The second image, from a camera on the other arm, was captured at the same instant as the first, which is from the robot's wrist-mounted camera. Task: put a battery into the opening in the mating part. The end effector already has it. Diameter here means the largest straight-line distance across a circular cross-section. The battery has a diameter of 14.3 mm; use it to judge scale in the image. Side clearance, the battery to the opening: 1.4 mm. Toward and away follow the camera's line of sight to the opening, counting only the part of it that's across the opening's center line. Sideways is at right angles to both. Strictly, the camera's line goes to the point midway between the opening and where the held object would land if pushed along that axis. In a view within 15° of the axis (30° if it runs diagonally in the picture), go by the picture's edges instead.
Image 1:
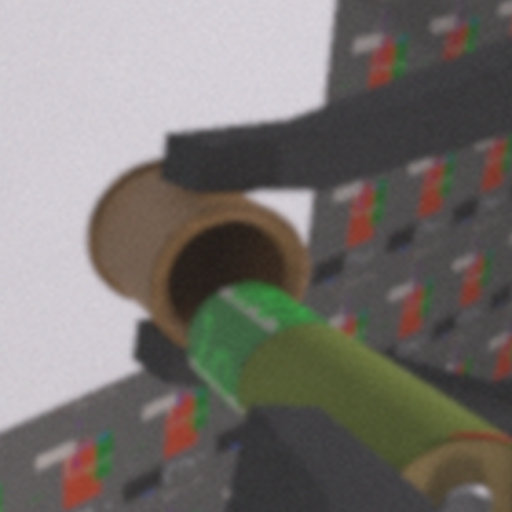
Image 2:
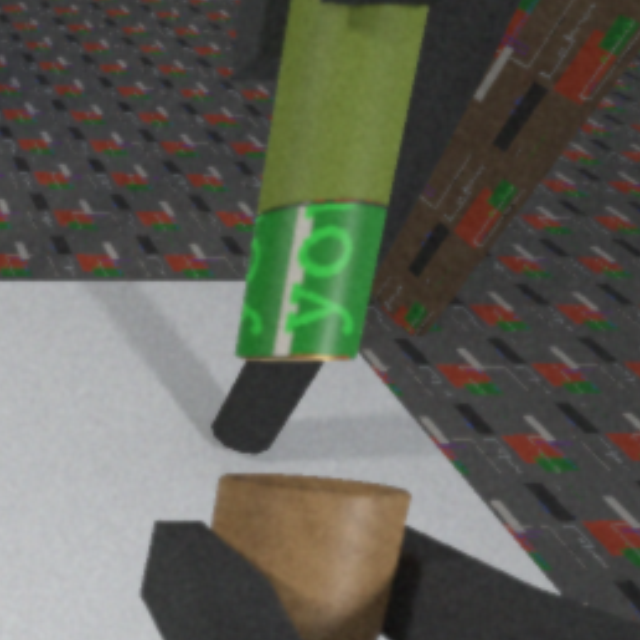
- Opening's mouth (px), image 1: x=229, y=280
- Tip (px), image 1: x=241, y=335
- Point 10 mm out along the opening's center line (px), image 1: x=255, y=298
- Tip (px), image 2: x=292, y=359
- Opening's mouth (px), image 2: x=310, y=482
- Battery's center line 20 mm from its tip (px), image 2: x=322, y=195
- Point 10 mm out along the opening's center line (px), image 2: x=324, y=406
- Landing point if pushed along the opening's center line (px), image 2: x=271, y=478
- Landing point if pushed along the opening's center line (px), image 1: x=201, y=303

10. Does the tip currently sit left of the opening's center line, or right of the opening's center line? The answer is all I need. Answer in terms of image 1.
Left

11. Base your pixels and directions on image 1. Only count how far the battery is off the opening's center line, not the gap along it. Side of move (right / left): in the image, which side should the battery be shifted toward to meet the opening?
Right

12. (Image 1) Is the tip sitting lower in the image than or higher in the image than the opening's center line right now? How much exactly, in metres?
0.0034 m lower

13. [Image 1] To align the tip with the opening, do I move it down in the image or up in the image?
Up
